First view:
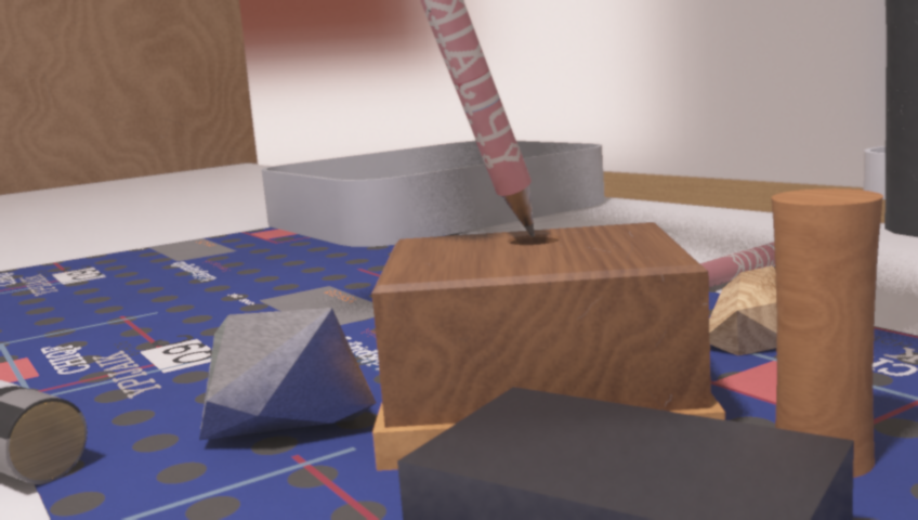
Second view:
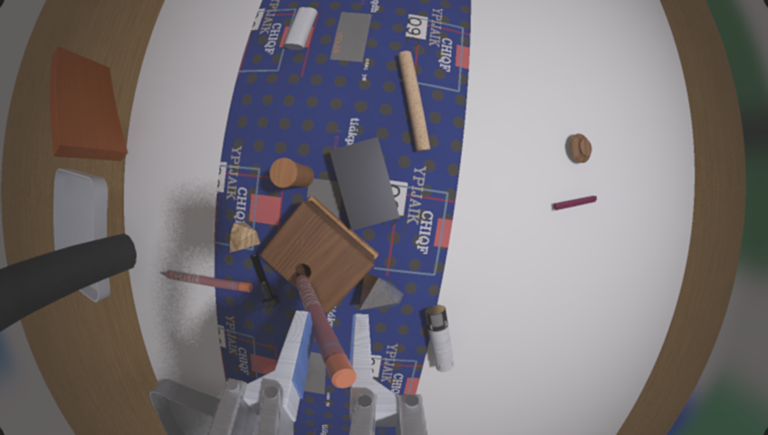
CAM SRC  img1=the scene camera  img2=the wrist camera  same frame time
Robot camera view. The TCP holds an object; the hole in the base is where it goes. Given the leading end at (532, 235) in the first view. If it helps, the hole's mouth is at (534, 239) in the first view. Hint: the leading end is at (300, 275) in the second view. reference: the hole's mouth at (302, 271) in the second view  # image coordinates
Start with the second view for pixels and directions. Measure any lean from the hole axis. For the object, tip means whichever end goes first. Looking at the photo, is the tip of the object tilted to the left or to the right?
To the left.

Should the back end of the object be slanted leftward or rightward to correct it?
It should be slanted leftward.

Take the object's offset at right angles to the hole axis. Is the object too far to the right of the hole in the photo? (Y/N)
N

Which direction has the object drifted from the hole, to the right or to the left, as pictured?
It has drifted to the left.

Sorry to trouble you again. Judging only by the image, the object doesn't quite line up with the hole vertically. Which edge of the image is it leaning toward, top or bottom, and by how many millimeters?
Bottom, 2.5 mm

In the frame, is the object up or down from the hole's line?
It's down from the line in the frame.

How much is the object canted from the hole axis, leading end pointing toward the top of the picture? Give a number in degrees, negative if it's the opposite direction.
1
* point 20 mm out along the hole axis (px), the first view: (529, 156)
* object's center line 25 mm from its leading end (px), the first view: (497, 144)
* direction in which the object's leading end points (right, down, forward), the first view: [0.36, 0.84, 0.41]
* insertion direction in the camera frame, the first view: [0.07, 0.98, 0.21]
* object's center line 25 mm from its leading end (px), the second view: (304, 287)
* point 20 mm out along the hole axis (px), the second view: (295, 280)
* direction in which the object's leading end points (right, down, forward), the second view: [-0.40, -0.11, 0.91]
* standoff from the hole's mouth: 0.3 mm
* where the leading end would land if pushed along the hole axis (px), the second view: (300, 275)
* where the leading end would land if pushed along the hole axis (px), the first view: (532, 237)

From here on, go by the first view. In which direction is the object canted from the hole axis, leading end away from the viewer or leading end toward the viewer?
away

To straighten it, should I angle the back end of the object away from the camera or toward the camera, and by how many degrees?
Away from the camera, 15 degrees
